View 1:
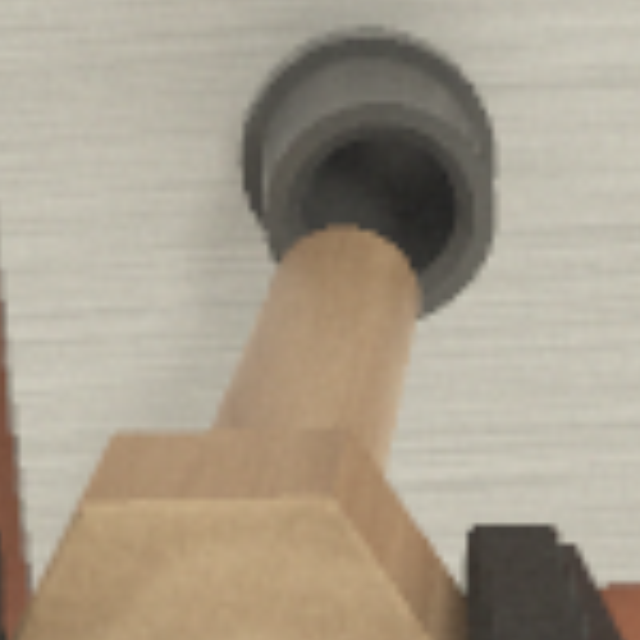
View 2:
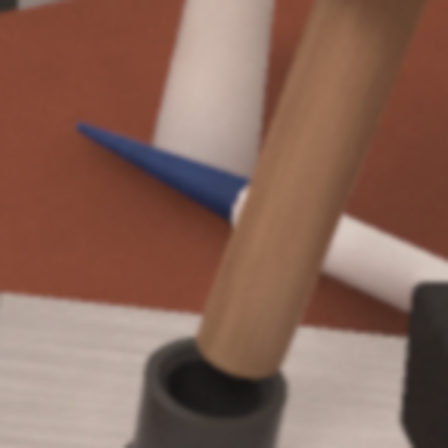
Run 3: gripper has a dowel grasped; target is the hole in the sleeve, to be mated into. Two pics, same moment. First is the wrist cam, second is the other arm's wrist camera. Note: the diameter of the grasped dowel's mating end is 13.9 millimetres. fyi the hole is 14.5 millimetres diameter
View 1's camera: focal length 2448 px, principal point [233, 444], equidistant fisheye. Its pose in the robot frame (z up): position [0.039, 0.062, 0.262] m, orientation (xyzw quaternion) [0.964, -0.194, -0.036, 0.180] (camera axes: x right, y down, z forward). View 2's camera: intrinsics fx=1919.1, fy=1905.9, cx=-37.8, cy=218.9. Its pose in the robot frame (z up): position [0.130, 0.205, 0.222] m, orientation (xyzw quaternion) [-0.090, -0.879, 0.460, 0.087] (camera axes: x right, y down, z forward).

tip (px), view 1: [345, 299]
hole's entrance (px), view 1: [380, 215]
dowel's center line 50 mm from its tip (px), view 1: [285, 493]
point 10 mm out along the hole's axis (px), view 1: [386, 246]
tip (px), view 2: [240, 347]
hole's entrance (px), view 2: [215, 380]
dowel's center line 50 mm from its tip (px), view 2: [343, 74]
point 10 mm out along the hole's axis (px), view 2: [225, 327]
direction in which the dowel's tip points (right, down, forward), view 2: [-0.20, 0.79, 0.58]
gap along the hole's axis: 1.1 mm
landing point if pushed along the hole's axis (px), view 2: [239, 352]
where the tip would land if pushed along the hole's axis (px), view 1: [344, 295]

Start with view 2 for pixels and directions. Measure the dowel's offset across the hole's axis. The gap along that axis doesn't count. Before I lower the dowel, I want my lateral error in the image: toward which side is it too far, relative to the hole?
The right.

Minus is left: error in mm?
2.6 mm

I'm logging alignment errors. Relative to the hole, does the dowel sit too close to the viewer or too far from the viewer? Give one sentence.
It sits too far from the viewer.

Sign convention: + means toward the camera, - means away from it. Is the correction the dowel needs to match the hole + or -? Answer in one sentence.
The correction is +.
